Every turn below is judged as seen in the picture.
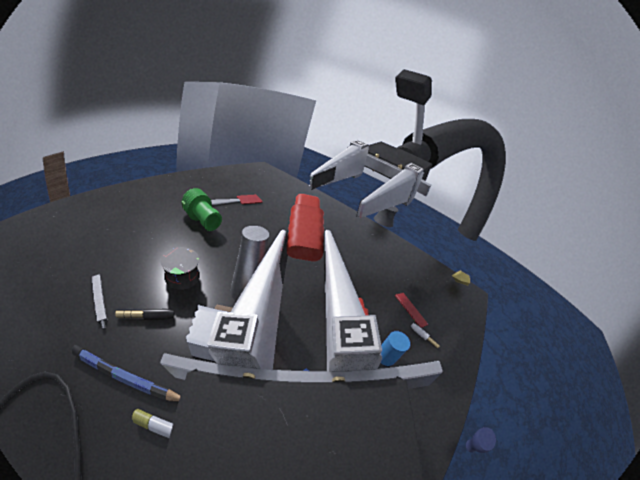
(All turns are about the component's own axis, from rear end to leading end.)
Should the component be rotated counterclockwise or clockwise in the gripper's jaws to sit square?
Counterclockwise
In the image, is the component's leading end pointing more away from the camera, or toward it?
Away
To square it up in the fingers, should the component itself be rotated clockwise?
No
